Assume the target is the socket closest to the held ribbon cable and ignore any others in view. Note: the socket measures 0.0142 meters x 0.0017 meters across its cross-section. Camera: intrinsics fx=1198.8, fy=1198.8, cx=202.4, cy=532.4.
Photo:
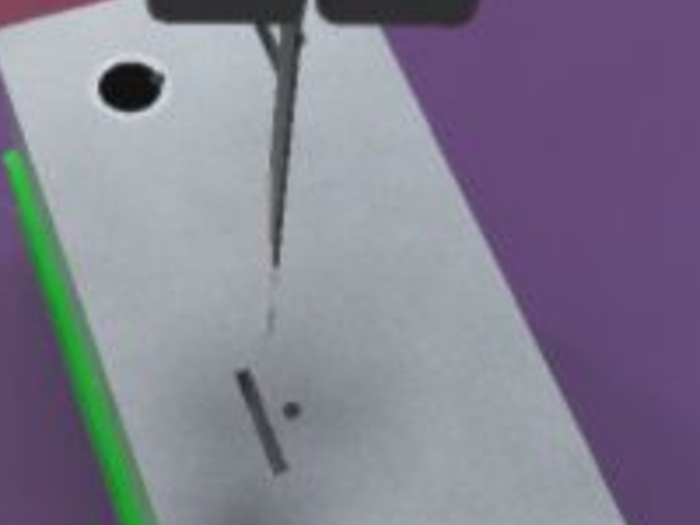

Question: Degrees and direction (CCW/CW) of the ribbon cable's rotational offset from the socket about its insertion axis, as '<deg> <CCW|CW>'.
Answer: 19 CW
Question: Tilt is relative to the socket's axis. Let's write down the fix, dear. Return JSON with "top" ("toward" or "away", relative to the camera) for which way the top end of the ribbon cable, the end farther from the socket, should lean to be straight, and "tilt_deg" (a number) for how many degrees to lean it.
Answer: {"top": "toward", "tilt_deg": 6}
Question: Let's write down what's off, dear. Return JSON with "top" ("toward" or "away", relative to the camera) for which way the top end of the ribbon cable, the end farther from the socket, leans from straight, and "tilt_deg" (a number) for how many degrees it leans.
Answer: {"top": "away", "tilt_deg": 6}
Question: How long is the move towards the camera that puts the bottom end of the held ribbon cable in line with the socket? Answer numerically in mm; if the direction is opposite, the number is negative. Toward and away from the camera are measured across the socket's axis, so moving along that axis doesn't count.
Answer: 1.5
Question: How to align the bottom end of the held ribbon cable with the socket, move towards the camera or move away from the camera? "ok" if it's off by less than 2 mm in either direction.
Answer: ok
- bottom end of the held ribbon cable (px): [267, 281]
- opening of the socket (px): [261, 420]
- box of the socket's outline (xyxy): [235, 368, 287, 473]
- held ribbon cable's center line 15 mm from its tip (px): [277, 171]
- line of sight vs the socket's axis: 26°
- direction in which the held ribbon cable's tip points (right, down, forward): [-0.01, 0.45, 0.89]
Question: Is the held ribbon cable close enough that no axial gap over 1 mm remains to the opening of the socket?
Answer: no
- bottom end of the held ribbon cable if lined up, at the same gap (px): [272, 294]
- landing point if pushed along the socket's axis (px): [257, 409]
